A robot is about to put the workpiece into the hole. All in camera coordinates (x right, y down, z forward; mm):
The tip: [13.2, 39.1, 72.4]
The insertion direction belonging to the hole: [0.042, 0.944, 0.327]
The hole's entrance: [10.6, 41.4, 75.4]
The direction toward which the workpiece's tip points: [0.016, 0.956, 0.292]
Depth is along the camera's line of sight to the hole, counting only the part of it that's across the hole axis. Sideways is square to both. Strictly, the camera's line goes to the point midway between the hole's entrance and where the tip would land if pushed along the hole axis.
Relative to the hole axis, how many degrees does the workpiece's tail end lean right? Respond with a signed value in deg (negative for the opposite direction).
1

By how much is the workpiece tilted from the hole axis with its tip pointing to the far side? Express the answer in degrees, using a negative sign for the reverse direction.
-2

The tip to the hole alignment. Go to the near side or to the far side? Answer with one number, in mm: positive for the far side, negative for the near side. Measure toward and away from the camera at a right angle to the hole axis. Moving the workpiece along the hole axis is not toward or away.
1.7

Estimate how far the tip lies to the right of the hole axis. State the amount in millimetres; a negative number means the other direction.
3.0
